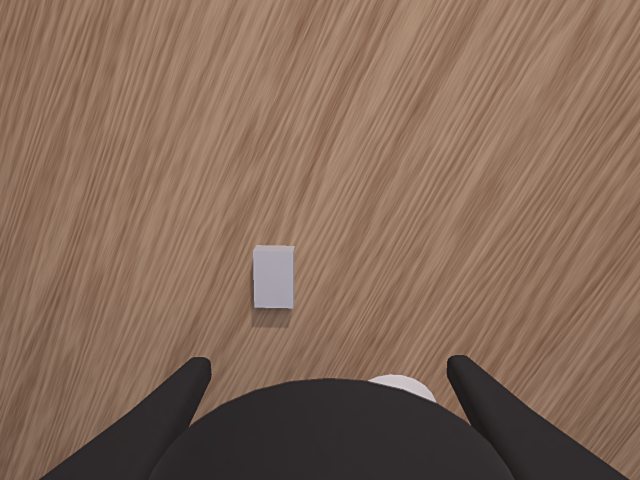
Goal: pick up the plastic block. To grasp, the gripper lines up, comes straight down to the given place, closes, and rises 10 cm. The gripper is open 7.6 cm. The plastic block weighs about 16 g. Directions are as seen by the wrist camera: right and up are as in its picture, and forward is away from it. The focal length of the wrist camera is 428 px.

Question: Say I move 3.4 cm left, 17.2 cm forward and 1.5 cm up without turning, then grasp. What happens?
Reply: It's held firmly, and lifts cleanly.

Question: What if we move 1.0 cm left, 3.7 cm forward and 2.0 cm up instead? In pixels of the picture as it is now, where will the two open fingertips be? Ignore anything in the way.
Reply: (208, 292) and (394, 290)

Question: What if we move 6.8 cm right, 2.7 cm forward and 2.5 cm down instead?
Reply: (403, 411) and (601, 410)

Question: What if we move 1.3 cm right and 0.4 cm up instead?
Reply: (252, 354) and (487, 353)

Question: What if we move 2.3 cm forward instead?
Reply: (226, 350) and (428, 349)

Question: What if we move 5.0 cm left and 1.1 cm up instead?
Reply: (57, 334) and (292, 332)

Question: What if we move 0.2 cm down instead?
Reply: (211, 373) and (446, 372)

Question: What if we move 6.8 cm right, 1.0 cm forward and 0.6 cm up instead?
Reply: (414, 343) and (636, 342)
